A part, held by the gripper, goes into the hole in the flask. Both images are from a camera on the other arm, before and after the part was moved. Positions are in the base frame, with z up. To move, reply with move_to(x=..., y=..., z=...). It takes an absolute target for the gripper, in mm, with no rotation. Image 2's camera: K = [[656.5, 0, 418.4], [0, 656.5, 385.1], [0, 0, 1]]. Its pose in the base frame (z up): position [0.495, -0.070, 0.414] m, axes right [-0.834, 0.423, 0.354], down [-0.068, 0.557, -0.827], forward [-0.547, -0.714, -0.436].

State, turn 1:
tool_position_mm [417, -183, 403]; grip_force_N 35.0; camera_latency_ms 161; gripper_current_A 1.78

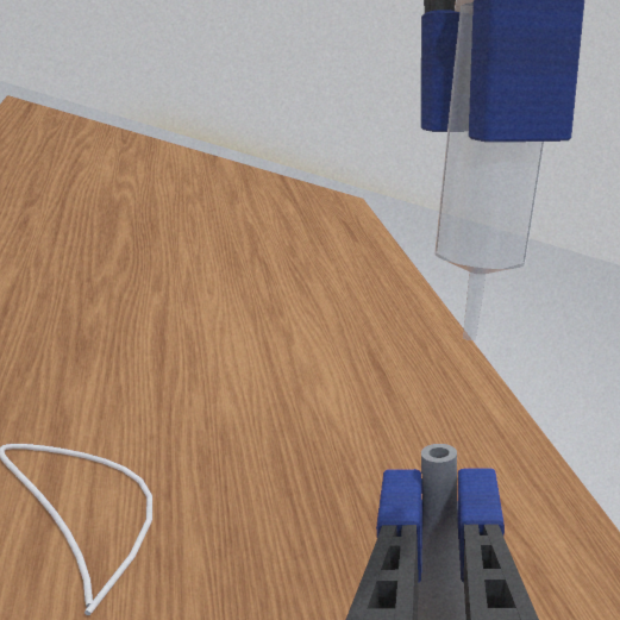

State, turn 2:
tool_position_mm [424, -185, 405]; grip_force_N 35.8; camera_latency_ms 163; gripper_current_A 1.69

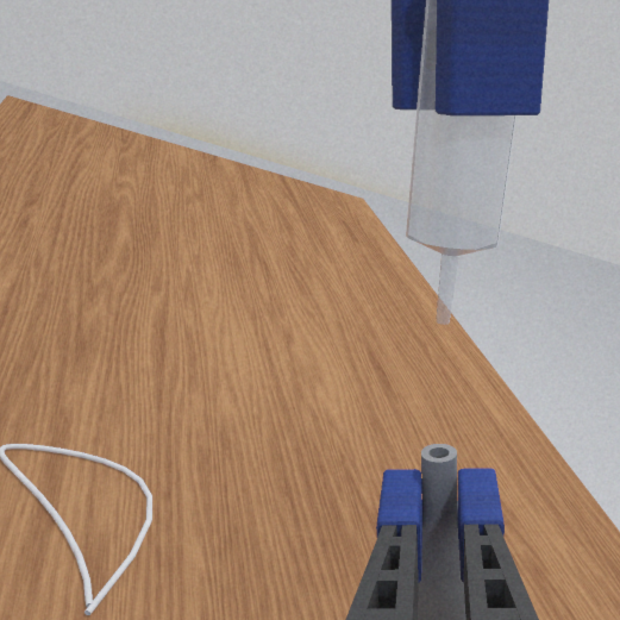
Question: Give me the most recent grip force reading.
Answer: 35.8 N
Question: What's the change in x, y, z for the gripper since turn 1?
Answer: [7, -2, 2]
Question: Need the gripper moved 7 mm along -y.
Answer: move_to(x=424, y=-192, z=405)
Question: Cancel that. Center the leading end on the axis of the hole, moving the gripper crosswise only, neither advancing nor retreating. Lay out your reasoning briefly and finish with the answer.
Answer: Now at [424, -185, 405]
Move by [1, 0, 0]
x: 424 + 1 = 425
y: -185 + 0 = -185
z: 405 + 0 = 405
Answer: move_to(x=425, y=-185, z=405)
